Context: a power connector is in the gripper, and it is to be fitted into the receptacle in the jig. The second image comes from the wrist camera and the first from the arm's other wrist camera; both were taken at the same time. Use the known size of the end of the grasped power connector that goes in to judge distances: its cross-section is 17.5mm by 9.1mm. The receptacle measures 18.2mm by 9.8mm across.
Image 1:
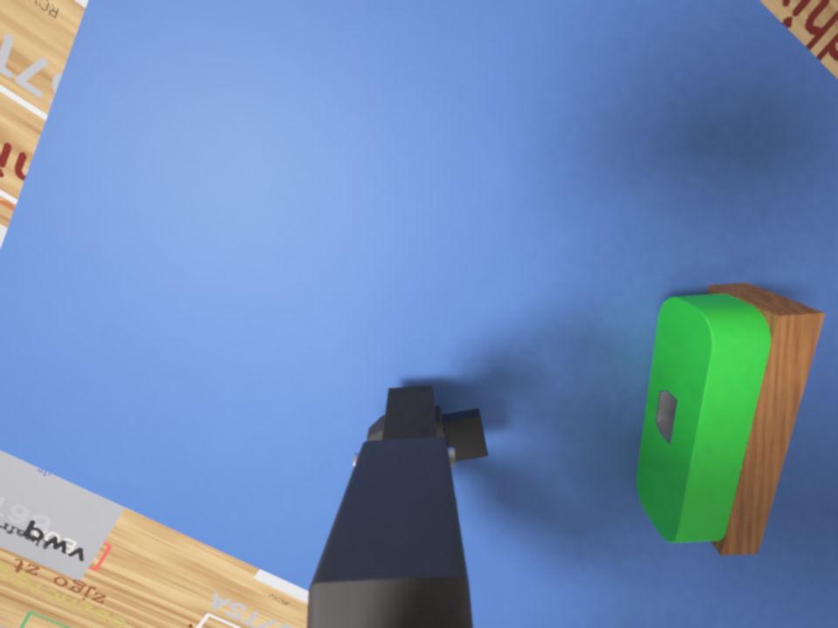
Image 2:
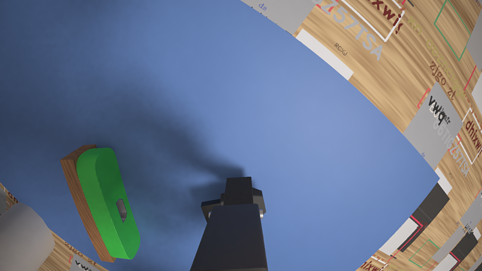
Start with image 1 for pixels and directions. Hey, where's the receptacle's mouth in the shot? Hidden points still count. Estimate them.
[665, 414]
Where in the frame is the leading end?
[483, 429]
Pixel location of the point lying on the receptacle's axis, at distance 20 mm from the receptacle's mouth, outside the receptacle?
[611, 417]
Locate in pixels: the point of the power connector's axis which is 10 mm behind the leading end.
[456, 433]
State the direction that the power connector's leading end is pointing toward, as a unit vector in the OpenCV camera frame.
[0.98, -0.20, -0.09]
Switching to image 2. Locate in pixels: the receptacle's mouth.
[122, 209]
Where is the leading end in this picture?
[204, 212]
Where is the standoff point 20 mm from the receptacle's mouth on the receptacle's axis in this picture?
[144, 210]
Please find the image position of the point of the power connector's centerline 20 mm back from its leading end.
[232, 207]
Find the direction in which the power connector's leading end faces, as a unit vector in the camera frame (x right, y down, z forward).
[-0.98, 0.21, 0.04]
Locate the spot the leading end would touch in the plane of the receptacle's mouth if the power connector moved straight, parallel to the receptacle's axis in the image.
[120, 211]
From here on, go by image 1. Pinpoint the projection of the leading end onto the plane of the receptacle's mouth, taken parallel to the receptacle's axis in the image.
[669, 418]
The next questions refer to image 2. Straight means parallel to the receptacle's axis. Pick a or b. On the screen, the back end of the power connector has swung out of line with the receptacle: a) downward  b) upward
b
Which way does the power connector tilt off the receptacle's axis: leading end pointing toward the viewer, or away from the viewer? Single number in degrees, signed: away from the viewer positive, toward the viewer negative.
4
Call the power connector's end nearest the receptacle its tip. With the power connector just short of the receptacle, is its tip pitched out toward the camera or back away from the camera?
Back away from the camera
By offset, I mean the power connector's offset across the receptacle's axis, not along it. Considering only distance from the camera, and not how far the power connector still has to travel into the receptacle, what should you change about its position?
Move it farther from the camera
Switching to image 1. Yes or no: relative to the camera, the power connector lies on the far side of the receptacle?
No
